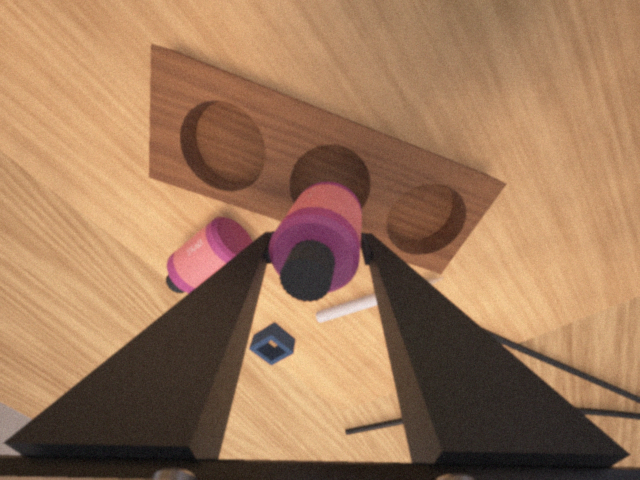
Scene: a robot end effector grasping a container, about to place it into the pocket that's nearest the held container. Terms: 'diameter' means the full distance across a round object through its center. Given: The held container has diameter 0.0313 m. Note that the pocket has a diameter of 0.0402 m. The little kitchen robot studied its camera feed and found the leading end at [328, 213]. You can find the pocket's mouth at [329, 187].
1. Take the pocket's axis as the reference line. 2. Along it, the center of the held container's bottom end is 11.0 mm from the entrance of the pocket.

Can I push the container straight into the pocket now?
Not yet. Tilt the container's rear end 7 deg right, pivoting on its leading end. Shift the container 9.2 mm towards the camera. Then slide it straight in.
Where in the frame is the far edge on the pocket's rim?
[329, 224]
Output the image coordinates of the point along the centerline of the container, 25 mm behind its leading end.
[320, 236]
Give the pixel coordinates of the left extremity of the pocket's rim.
[289, 187]
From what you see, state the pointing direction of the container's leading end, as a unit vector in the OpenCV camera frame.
[0.16, -0.48, 0.86]
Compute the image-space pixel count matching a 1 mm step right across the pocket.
2.0
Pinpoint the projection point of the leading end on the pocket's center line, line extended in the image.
[329, 194]
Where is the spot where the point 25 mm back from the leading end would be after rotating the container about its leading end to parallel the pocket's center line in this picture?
[328, 237]
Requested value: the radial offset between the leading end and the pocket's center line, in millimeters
9.2
